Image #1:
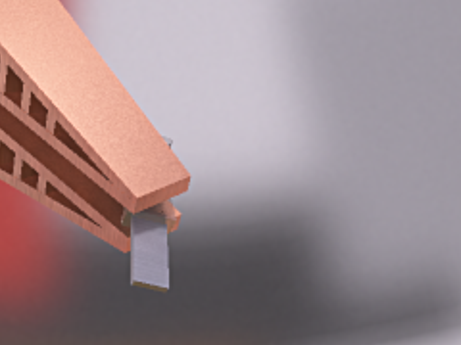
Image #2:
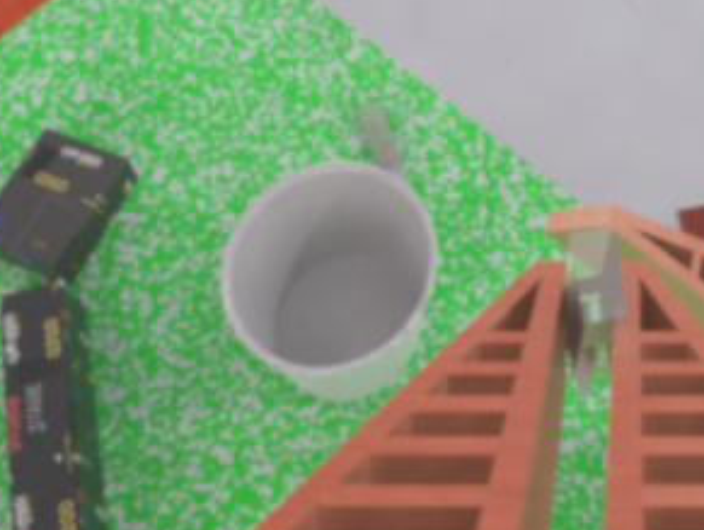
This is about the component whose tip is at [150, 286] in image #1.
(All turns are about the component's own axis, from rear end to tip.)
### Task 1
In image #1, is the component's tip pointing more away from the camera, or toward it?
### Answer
toward
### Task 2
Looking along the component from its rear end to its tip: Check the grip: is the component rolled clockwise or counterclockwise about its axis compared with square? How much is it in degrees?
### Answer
counterclockwise, 11.2°
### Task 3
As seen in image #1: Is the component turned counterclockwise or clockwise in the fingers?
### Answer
clockwise
